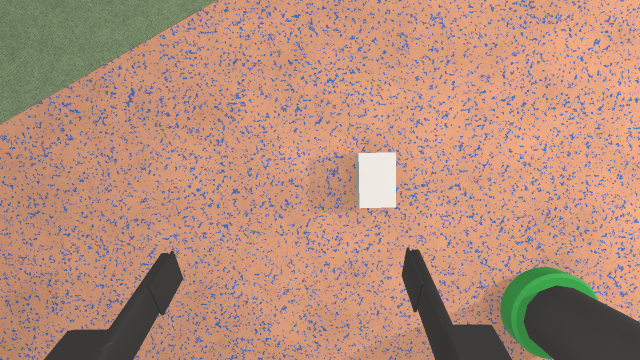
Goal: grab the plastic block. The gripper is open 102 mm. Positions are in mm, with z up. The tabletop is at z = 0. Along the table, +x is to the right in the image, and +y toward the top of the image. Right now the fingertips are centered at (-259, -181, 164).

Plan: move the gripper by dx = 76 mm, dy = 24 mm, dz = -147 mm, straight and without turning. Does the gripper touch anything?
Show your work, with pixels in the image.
Path of the gripper's tip: (291, 263) to (384, 183)
Height above the table: 164 mm to 18 mm
Nothing is in the way.
Answer: No.
